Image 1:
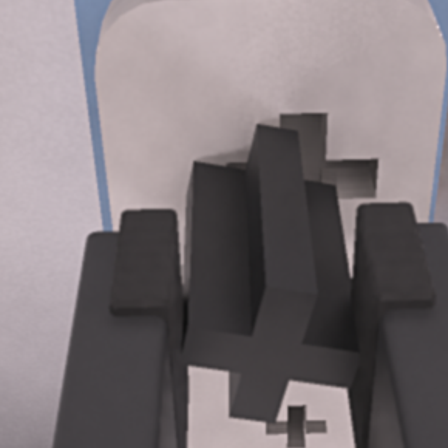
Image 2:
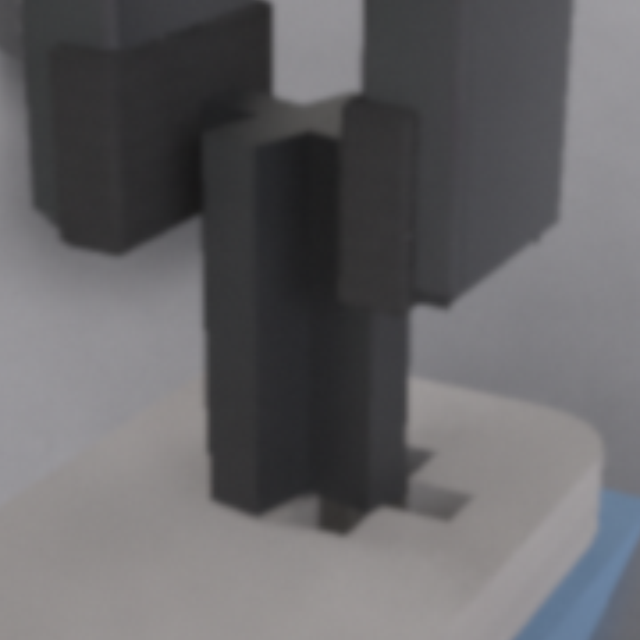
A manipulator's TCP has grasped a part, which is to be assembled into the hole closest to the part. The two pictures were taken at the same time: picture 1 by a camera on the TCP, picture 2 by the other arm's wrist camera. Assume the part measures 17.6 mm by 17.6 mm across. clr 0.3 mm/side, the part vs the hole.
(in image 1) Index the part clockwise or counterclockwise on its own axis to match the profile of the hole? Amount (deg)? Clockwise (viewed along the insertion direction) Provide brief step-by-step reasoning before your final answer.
Across its leading end, its midline runs from [189, 178] to [330, 201]
Matched to the hole, that would run from [188, 192] to [333, 188]
So it's rolled about 13° clockwise
Answer: counterclockwise, 13°

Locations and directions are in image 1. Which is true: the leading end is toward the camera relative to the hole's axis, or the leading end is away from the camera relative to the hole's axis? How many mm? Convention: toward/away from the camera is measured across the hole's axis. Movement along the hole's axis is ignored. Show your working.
Image 1: leading end at [260, 190], hole at [302, 180]
Image 2: leading end at [305, 473], hole at [364, 485]
Let g be the gap along the axis, d the offset away from image 1's camera, and s the offset to the right in image 1
s ≈ -5.1 mm
In image 1 it looks 0.5 mm out along the axis: 0.53 g + 0.85 d + 0.03 s = 0.5
In image 2 it looks 0.9 mm out along the axis: 0.89 g - 0.42 d - 0.16 s = 0.9
Solving: g = 0.4 mm, d = 0.5 mm
Answer: away, 0.5 mm

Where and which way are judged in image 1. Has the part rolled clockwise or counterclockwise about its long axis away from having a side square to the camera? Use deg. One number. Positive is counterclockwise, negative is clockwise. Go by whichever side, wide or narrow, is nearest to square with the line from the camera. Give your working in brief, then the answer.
Across its leading end, its midline runs from [189, 178] to [330, 201]
Square to the camera, that would run from [189, 194] to [333, 185]
So it's rolled about 15° clockwise
Answer: -15

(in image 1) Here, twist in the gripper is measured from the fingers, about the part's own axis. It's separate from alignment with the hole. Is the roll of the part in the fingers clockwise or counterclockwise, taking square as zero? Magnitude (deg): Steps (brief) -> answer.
Across its leading end, its midline runs from [189, 178] to [330, 201]
Square in the fingers, that would run from [188, 192] to [333, 188]
So it's rolled about 13° clockwise
Answer: clockwise, 13°

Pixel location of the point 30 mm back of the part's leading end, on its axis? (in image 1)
[270, 353]

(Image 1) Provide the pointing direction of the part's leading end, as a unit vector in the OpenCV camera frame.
[-0.01, -0.65, 0.76]

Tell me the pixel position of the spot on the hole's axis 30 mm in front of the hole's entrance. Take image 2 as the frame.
[370, 140]

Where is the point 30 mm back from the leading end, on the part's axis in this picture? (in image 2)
[306, 128]

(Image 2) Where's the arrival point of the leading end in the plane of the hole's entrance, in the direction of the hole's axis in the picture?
[305, 477]

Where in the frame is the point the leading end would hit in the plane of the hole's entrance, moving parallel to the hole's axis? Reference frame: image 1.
[260, 188]

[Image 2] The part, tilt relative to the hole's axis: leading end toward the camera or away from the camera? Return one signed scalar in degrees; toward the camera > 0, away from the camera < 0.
0
